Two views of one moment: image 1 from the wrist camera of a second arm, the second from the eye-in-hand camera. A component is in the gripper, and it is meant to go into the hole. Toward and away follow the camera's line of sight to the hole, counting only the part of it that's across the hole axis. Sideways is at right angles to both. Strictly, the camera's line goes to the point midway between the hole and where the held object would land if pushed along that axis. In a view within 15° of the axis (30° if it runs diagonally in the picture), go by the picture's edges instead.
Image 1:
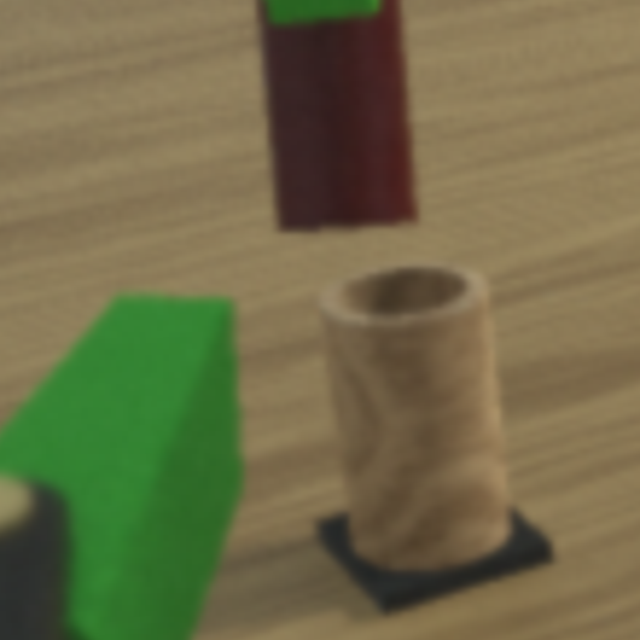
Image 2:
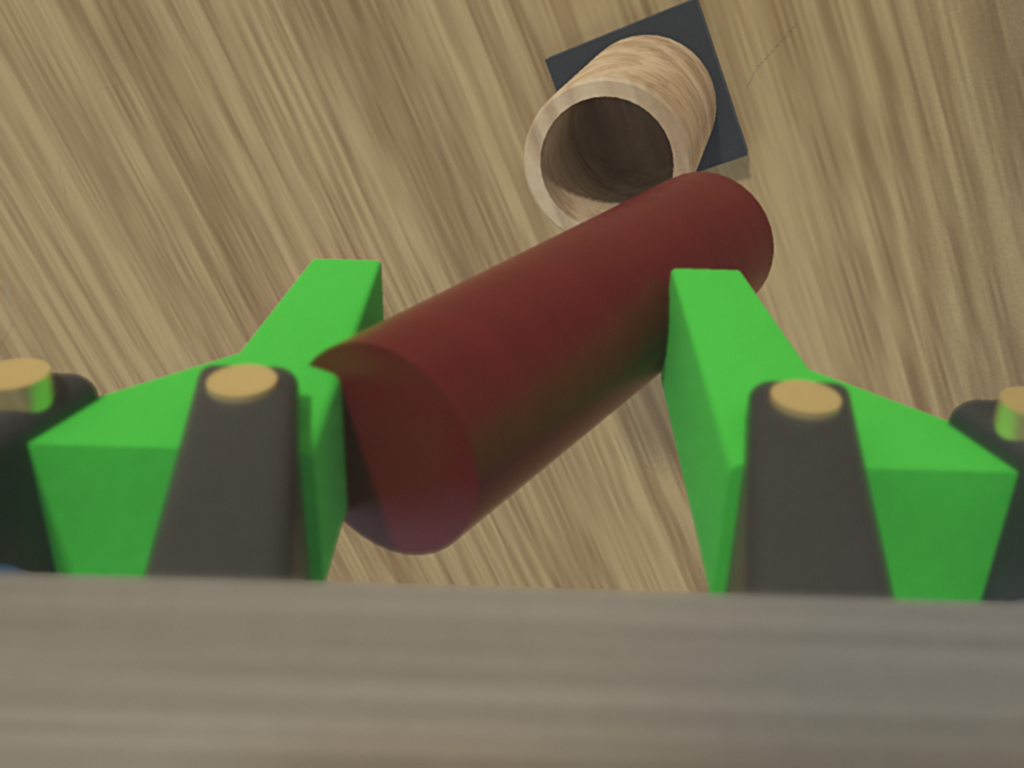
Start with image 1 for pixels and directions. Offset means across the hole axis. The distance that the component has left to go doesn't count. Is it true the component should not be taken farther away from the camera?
No
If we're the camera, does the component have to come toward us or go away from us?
away from us
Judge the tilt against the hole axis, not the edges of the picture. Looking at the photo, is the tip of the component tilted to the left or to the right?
To the left.
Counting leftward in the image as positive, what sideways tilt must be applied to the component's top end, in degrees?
3°
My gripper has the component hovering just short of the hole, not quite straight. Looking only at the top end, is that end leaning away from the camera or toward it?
Away from the camera.
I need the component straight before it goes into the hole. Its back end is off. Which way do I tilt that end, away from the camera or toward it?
Toward the camera.
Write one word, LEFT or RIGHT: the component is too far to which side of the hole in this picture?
LEFT
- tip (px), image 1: (348, 228)
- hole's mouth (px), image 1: (401, 291)
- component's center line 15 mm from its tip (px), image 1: (337, 100)
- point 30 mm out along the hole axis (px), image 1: (373, 62)
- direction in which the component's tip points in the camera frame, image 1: [0.07, 0.98, 0.17]
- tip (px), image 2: (703, 243)
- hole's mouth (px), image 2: (605, 164)
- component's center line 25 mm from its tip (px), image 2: (605, 307)
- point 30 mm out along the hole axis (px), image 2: (555, 237)
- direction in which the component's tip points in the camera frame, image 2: [0.53, -0.35, 0.77]
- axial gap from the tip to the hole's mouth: 14 mm
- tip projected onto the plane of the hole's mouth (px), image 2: (714, 209)
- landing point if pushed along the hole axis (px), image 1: (362, 336)
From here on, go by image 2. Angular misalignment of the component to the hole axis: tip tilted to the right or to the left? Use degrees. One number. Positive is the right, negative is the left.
17
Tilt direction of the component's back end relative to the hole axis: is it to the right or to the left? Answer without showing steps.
left
